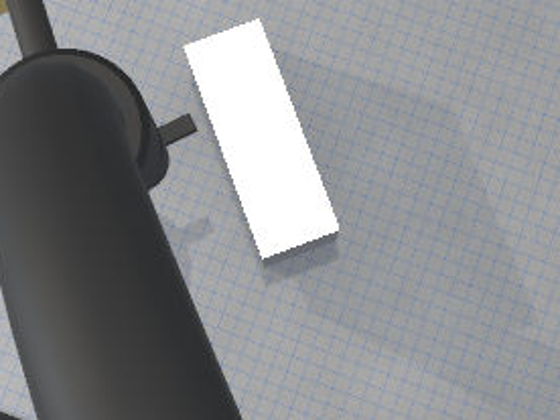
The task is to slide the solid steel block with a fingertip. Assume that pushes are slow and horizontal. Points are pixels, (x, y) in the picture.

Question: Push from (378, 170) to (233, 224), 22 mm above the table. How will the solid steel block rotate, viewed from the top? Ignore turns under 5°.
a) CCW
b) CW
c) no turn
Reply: b

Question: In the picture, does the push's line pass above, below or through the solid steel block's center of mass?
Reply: Below it

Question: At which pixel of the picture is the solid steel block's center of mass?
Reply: (261, 145)

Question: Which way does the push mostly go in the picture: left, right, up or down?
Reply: left
